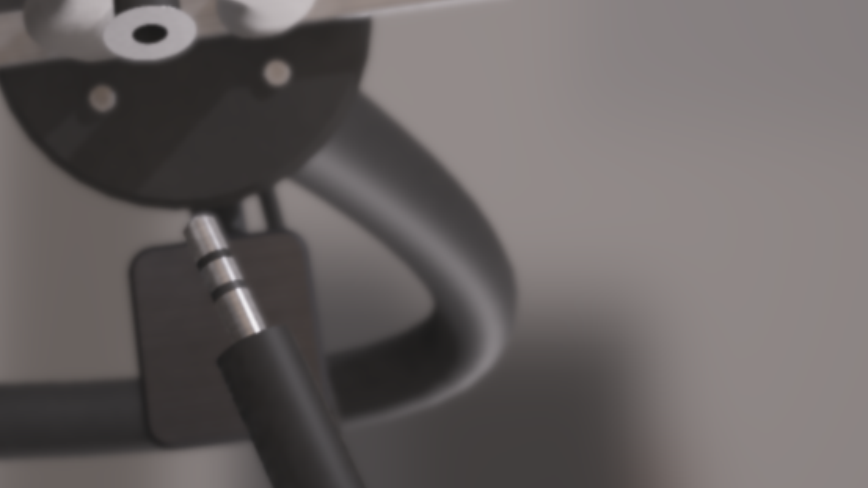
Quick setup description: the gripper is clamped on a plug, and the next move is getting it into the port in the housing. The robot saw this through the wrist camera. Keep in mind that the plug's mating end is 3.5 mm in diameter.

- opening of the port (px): (150, 33)
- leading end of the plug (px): (196, 221)
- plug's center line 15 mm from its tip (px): (258, 355)
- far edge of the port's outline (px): (151, 43)
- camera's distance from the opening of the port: 12.1 cm
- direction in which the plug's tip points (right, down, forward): [-0.42, -0.82, 0.40]
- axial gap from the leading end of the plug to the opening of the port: 19.6 mm
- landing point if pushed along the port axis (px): (175, 57)
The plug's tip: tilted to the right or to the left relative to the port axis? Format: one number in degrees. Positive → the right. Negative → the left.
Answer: -16
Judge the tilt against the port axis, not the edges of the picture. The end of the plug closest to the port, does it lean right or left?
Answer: It leans left.
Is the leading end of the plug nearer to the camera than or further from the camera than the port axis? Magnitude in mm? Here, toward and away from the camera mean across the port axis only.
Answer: 5.0 mm further
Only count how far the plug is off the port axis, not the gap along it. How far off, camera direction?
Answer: 5.0 mm too far from the camera.
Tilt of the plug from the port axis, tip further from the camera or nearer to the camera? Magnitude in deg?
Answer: 1° nearer
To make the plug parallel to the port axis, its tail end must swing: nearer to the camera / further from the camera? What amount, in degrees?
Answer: 1° nearer
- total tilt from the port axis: 16°
